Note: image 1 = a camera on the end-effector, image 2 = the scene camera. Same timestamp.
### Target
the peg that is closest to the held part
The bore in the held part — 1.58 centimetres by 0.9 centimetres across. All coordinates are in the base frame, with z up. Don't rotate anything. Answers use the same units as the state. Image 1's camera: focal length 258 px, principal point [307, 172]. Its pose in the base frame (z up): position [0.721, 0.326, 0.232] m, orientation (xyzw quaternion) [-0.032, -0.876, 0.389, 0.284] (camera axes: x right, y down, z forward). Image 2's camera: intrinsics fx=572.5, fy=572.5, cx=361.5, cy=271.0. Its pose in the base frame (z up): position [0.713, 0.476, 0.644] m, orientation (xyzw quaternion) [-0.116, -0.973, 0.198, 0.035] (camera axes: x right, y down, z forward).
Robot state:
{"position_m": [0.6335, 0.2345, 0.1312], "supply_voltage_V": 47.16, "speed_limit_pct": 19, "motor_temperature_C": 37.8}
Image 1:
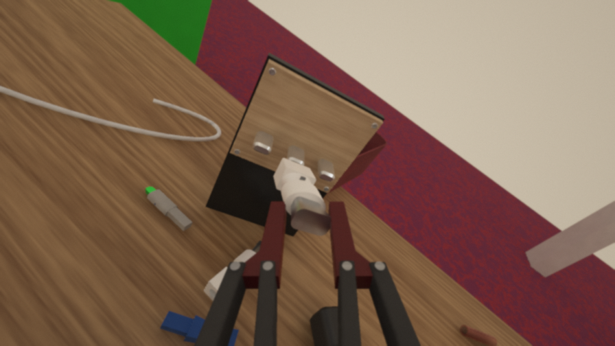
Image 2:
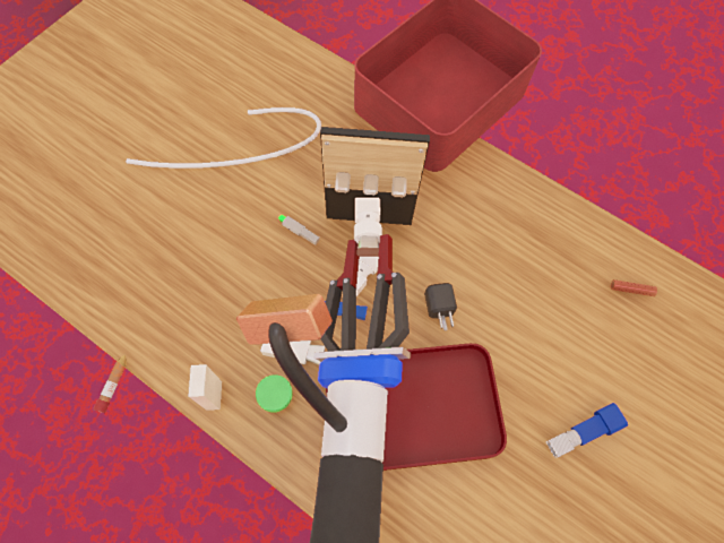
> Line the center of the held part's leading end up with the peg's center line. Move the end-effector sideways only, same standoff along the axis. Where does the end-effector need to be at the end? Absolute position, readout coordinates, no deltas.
[0.6311, 0.2353, 0.1312]
